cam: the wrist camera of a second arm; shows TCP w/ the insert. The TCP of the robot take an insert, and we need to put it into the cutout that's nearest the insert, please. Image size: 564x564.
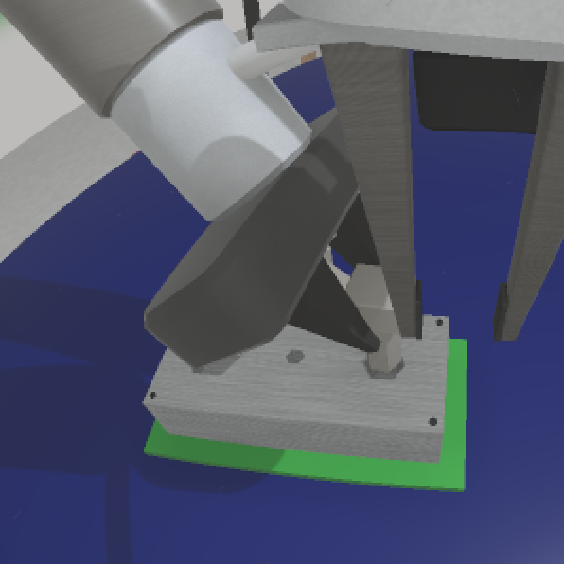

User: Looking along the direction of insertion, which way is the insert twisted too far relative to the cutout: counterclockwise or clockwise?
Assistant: clockwise
